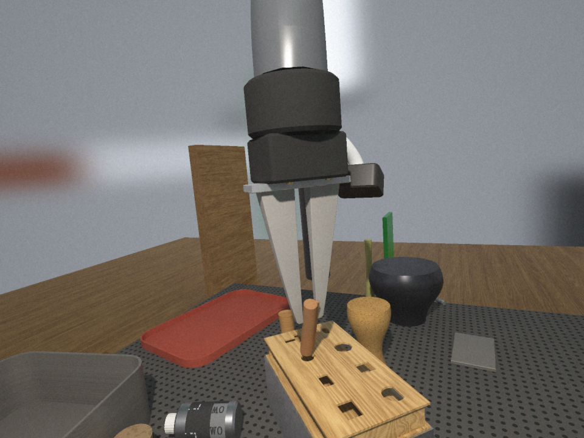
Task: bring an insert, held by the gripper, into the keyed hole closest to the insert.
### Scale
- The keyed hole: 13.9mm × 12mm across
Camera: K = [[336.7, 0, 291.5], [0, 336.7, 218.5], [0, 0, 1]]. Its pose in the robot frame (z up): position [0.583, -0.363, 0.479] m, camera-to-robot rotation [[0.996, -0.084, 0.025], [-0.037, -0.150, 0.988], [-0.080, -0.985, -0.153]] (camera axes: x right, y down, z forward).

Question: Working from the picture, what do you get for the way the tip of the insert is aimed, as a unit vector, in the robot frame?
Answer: [-0.09, 0.41, -0.91]
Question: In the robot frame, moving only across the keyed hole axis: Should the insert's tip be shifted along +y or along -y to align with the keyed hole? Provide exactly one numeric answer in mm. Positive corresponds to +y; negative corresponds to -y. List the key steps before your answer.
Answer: Move right ≈ 0.6 mm, along [1.00, -0.04, 0.00]
Move farther from the camera ≈ -3.6 mm, along [0.04, 1.00, 0.00]
y: 0.6 × -0.04 + -3.6 × 1.0 = -3.6 mm
=> -3.6
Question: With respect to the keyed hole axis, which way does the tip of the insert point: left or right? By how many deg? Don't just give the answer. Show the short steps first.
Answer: Tip at [306, 351]
50 mm back along its center line: [309, 314]
If it were straight, that would be at [302, 300]
The difference has a component of 6.0 px right
At about 1.14 px/mm, that's 6.0 / 1.14 = 5.3 mm
Its tail end leans asin(5.3 / 50) = 6° that way, so its tip points left
=> Left, 6°
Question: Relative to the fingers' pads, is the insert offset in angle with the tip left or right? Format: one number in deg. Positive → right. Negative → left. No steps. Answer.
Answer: +5
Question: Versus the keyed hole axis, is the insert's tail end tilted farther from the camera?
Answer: No
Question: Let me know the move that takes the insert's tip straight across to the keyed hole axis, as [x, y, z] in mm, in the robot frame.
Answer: [0.5, -3.7, 0.0]
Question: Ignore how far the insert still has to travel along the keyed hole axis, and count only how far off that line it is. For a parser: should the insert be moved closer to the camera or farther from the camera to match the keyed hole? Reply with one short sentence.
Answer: It should be moved closer to the camera.
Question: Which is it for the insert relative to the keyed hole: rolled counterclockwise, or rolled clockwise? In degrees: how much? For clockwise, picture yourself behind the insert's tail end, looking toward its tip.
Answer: Can't tell exactly from this view: somewhere between 5° clockwise and 24° counterclockwise. I'd look again from closer, or from another side.
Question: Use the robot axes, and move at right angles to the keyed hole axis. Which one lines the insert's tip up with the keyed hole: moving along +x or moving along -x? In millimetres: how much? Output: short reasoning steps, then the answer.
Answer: Move right ≈ 0.6 mm, along [1.00, -0.04, 0.00]
Move farther from the camera ≈ -3.6 mm, along [0.04, 1.00, 0.00]
x: 0.6 × 1.0 + -3.6 × 0.04 = 0.5 mm
=> +x, 0.5 mm
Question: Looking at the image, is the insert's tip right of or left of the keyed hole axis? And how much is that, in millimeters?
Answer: Left, 0.6 mm
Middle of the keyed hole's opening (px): [307, 357]
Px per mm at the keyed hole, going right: 1.1
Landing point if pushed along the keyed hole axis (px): [306, 355]
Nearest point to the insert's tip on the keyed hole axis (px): [307, 353]
